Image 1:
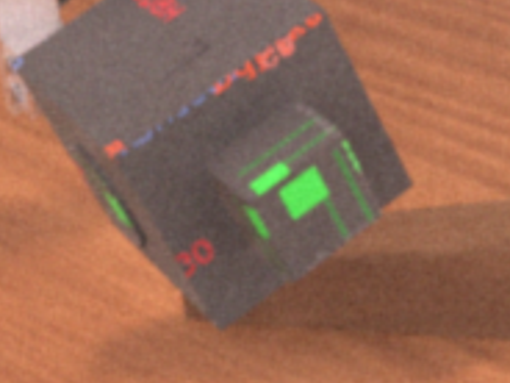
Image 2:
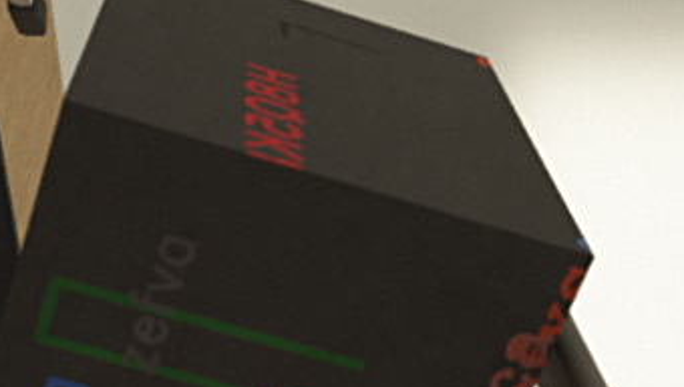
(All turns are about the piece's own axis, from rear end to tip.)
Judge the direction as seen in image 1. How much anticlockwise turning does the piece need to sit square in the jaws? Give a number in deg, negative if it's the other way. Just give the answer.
-19

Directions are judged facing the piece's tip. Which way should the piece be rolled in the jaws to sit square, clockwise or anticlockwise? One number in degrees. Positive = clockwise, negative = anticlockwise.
19
